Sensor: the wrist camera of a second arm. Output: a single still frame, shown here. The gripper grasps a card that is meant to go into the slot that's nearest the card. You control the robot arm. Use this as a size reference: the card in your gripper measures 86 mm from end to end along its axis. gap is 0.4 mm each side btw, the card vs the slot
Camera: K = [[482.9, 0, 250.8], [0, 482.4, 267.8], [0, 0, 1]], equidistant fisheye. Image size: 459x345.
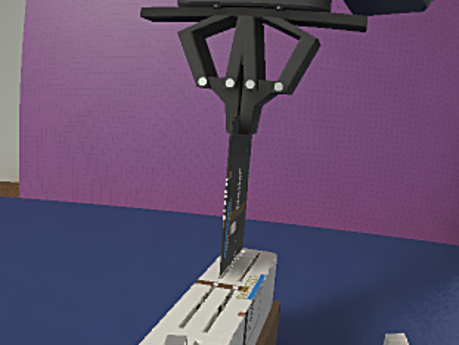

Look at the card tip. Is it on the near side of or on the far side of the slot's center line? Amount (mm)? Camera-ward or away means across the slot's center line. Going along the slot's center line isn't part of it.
Hard to tell from this view: somewhere between 8 mm to the near side and 4 mm to the far side. A closer look or another angle would help.
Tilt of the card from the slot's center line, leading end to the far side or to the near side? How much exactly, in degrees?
0°
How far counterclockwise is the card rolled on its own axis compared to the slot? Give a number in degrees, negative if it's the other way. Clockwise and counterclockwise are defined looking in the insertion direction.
0
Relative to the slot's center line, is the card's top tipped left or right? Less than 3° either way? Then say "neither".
neither
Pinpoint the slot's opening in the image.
[232, 263]
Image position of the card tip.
[232, 260]
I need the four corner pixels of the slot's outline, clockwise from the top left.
[241, 250], [243, 251], [222, 278], [219, 277]
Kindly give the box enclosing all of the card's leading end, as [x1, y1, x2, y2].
[220, 249, 242, 274]
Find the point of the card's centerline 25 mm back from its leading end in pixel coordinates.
[235, 220]
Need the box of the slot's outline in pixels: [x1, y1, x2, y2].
[219, 250, 243, 278]
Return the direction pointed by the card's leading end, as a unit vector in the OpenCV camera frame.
[-0.08, 0.94, 0.33]
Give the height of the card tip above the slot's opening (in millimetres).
2 mm
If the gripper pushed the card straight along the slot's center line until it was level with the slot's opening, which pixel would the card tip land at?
[231, 263]
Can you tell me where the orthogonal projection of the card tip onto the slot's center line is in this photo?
[232, 260]
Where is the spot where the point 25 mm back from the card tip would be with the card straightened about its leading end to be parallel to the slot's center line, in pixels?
[235, 220]
